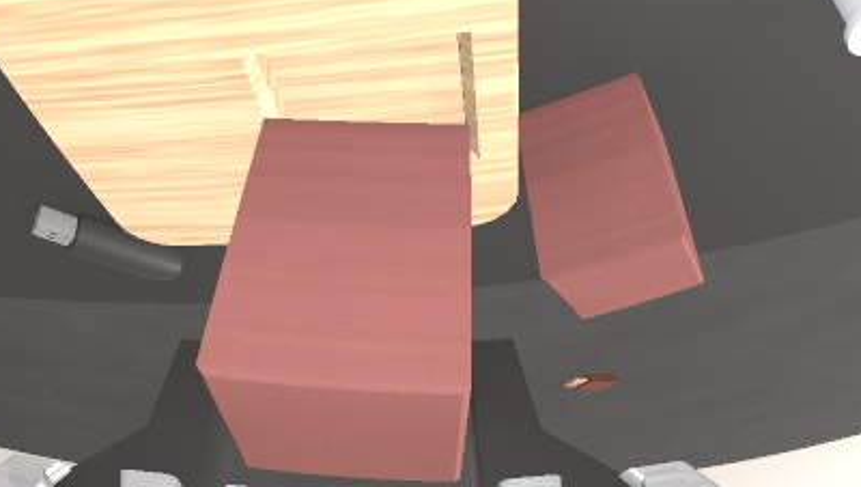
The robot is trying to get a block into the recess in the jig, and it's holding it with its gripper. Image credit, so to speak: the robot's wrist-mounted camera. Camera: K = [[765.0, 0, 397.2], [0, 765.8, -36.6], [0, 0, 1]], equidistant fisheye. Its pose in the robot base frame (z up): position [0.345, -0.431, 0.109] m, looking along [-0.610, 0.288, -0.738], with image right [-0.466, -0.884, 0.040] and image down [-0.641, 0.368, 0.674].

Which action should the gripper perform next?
Swing the block's rear end 6° right and 11° farther from the camera, pivoting on its leading end. Turn it 5° counterclockwise, as seen from its rear end. Move the block 1 mm closer to the camera. Then slide it straight in.

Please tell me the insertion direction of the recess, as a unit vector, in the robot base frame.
[0.00, 0.00, -1.00]

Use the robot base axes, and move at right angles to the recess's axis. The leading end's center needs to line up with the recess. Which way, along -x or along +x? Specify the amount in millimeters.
1 mm +x

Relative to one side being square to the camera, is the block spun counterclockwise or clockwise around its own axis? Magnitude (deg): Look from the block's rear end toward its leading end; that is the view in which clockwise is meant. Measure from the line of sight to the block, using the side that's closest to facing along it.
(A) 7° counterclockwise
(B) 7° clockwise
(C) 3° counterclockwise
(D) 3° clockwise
A

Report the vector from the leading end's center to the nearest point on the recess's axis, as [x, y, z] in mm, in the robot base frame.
[0.9, -0.6, 0.0]

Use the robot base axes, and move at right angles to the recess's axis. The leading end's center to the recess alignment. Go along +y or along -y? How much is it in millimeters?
1 mm -y

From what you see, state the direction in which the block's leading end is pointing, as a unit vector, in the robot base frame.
[-0.22, 0.00, -0.98]
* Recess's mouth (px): (370, 113)
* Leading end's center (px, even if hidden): (370, 187)
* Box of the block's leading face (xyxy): [271, 118, 463, 244]
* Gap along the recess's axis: 14 mm
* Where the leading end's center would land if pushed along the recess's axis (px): (369, 117)
